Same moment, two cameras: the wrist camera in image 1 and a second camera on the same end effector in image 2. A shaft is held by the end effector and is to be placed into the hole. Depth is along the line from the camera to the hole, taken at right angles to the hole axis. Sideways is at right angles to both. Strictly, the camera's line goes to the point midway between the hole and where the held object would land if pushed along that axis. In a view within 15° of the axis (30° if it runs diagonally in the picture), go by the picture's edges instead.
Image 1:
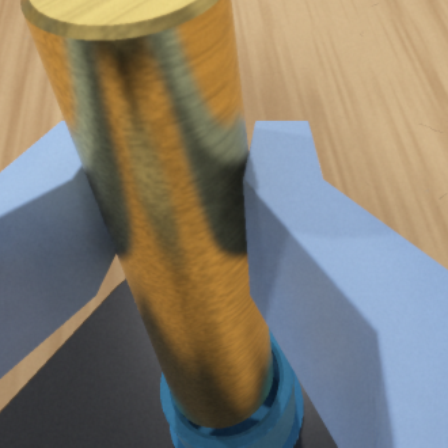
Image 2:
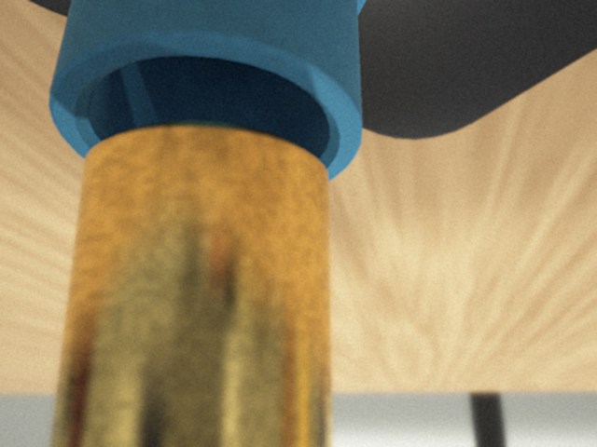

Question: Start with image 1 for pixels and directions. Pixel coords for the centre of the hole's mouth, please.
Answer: (226, 377)
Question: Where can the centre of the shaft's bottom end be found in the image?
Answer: (222, 376)
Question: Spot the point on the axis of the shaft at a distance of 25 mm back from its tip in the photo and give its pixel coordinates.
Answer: (208, 315)
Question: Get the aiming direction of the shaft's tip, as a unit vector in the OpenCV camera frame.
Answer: [0.01, 0.75, 0.66]
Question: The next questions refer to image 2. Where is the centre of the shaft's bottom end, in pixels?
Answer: (211, 169)
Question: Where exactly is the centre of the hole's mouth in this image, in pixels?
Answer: (211, 143)
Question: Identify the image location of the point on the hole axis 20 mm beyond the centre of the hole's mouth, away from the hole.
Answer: (193, 349)
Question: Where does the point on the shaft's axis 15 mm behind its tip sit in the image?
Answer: (203, 331)
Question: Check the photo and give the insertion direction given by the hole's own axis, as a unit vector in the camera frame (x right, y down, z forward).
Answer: [0.01, -0.92, 0.38]
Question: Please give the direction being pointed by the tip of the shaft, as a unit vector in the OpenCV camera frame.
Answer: [0.00, -0.96, 0.27]
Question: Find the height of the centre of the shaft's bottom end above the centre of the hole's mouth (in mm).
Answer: 3.4
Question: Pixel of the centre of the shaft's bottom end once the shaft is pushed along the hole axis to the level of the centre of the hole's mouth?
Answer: (214, 138)
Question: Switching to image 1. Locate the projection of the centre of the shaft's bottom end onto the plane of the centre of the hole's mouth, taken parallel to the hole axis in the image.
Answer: (224, 381)
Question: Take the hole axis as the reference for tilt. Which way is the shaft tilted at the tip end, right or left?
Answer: Left
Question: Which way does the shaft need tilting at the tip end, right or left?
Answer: Right
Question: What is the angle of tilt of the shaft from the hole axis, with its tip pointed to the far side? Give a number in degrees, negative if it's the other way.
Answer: -6.4
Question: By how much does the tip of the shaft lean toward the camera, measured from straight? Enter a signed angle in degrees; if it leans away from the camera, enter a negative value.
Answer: 6.4°
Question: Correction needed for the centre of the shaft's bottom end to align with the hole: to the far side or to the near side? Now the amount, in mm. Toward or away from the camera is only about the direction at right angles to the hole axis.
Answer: 0.6 mm to the far side
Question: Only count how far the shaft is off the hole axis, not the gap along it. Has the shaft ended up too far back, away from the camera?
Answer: No
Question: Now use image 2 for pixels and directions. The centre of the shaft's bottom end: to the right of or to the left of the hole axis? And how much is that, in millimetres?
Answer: 0.2 mm right
